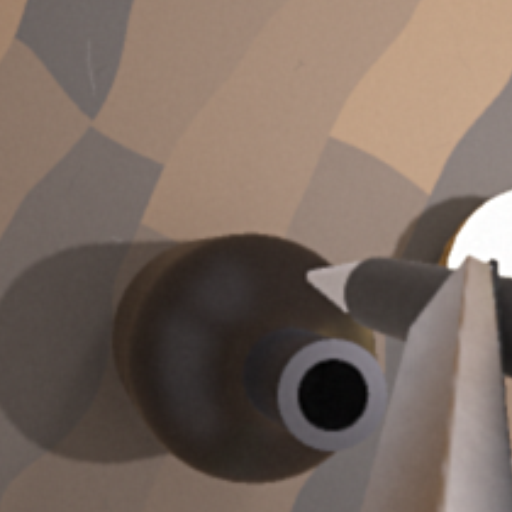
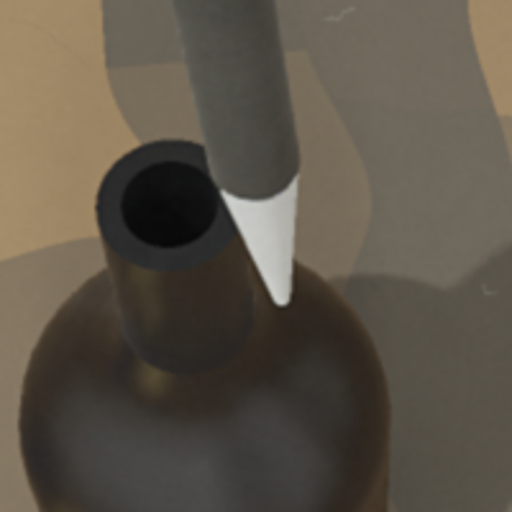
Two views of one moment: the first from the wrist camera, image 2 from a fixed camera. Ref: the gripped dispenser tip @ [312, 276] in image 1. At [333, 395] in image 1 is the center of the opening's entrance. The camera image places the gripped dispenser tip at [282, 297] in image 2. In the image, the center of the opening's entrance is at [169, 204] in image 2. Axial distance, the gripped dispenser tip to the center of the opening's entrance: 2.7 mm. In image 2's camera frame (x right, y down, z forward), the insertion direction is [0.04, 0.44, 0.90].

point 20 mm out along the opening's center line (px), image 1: [368, 410]
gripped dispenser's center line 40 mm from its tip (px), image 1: [396, 298]
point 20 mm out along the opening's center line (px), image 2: [156, 126]
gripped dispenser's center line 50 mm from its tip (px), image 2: [238, 76]
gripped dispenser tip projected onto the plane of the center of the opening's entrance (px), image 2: [282, 307]
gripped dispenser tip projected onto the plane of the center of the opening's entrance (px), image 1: [308, 276]
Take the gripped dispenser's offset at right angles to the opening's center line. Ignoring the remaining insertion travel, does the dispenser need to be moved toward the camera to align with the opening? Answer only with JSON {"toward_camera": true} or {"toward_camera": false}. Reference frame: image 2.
{"toward_camera": false}
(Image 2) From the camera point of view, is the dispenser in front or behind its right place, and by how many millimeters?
In front, 16.2 mm
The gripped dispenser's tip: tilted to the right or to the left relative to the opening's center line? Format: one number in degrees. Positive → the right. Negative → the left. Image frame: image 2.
3
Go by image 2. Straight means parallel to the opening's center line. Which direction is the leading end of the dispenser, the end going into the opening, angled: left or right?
right
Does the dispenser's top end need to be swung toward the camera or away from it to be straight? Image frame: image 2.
The top end needs to be swung toward the camera.
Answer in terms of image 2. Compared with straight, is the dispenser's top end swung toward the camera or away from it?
The top end is swung away from the camera.
